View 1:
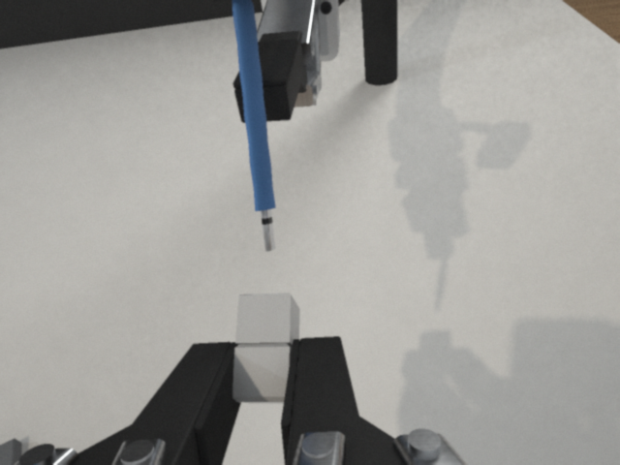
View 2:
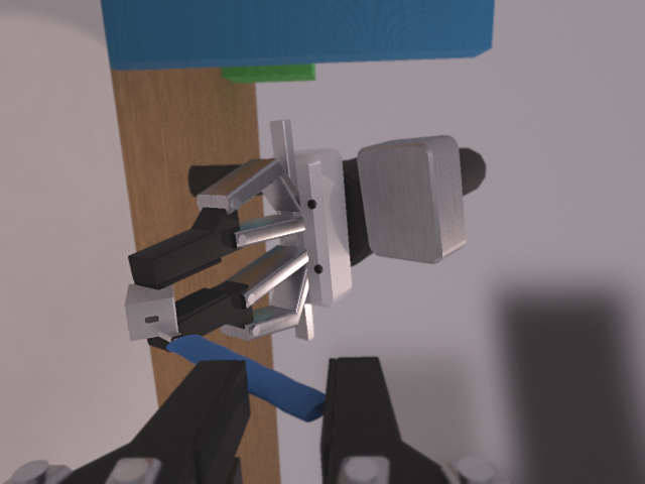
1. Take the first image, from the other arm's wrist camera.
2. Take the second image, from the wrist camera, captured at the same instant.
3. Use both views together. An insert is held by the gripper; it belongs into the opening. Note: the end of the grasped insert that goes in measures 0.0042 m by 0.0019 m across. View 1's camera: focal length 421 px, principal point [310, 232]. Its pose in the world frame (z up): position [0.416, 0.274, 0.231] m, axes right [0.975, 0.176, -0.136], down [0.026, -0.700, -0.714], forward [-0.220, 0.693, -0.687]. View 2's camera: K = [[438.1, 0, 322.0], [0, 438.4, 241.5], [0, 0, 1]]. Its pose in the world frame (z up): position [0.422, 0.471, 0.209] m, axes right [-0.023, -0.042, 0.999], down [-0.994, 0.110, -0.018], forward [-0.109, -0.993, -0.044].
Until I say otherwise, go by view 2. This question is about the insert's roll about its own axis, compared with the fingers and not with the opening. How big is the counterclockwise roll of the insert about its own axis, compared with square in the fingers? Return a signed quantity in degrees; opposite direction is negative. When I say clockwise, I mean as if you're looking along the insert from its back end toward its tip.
-12
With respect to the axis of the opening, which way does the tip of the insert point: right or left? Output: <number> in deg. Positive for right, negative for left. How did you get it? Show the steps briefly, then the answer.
Tip at [164, 332]
50 mm back along its center line: [283, 391]
If it were straight, that would be at [167, 431]
The difference has a component of 120.8 px right
At about 4.76 px/mm, that's 120.8 / 4.76 = 25.4 mm
Its back end leans asin(25.4 / 50) = 31° that way, so its tip points left
=> -31
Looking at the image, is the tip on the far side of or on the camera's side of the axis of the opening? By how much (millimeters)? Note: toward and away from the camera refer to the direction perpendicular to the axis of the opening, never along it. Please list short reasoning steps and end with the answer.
View 2: tip at [164, 332], opening at [152, 319]
View 1: tip at [270, 249], opening at [271, 300]
Let g be the gap along the axis, d the offset away from view 2's camera, and s the offset to the right in view 2
s ≈ 3.6 mm
In view 2 it looks 3.9 mm out along the axis: 0.36 g + 0.93 d - 0.03 s = 3.9
In view 1 it looks 13.0 mm out along the axis: 0.97 g - 0.08 d + 0.23 s = 13.0
Solving: g = 12.5 mm, d = -0.5 mm
=> Camera's side, 0.5 mm
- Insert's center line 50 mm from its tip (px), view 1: [248, 48]
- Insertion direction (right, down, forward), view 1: [0.00, 0.92, -0.40]
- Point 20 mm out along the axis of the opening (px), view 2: [151, 345]
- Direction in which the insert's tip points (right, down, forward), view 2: [-0.77, -0.15, 0.62]
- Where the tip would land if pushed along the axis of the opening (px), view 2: [163, 317]
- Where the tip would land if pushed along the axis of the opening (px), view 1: [268, 297]
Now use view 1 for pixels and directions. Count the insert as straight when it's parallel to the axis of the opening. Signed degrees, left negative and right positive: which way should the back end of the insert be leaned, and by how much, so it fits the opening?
+9°
